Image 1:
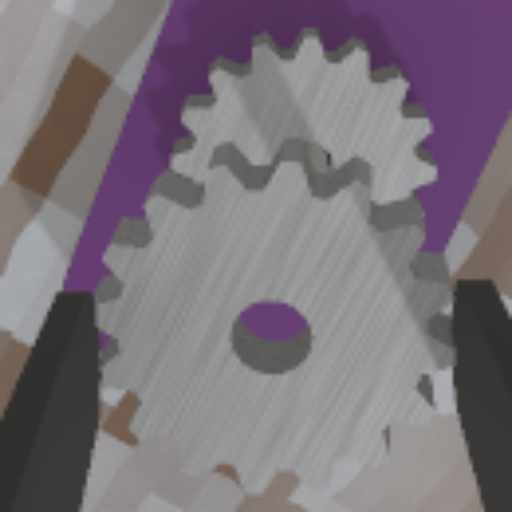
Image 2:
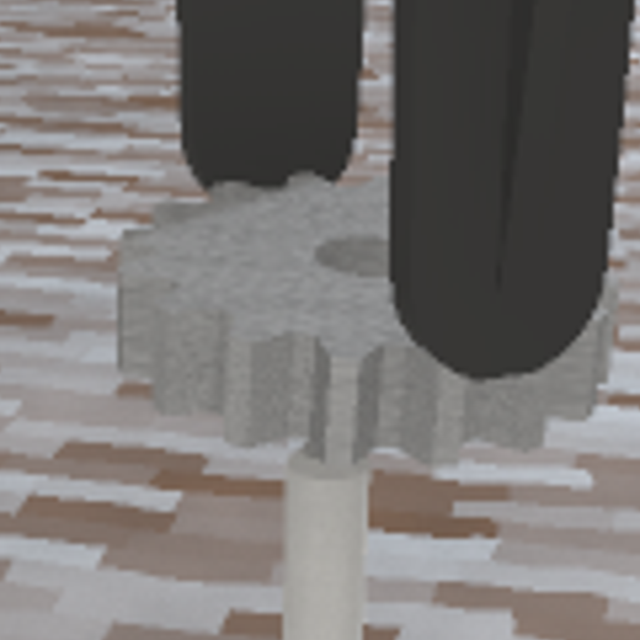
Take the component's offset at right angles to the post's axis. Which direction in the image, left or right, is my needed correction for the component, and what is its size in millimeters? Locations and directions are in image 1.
Right, 6 mm
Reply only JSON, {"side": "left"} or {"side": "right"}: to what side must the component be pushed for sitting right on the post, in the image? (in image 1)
{"side": "right"}
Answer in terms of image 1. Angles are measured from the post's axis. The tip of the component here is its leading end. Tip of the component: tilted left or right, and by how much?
Right by 4°
